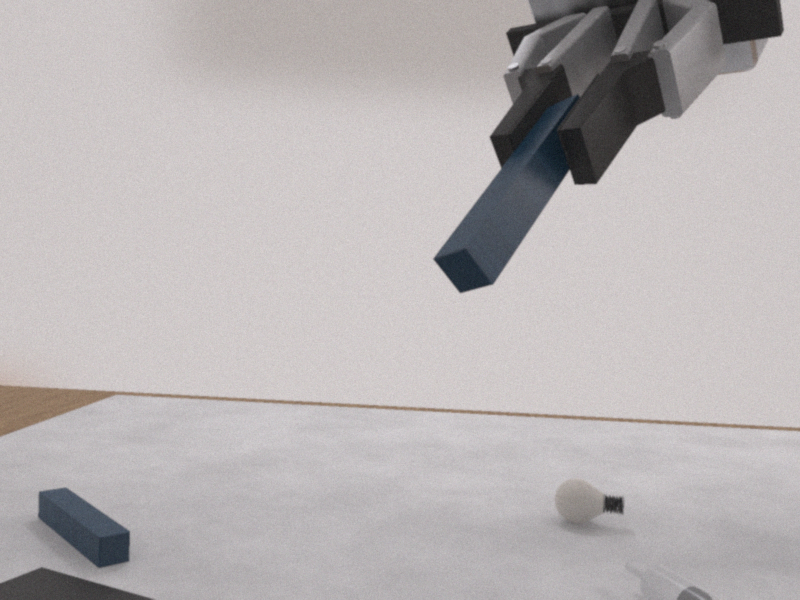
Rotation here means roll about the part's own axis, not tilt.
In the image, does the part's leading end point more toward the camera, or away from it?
toward
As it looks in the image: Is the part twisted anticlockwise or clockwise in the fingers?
anticlockwise
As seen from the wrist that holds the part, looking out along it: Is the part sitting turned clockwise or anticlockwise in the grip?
clockwise
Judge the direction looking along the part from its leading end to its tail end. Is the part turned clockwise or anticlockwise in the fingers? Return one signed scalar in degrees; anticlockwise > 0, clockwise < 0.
+18
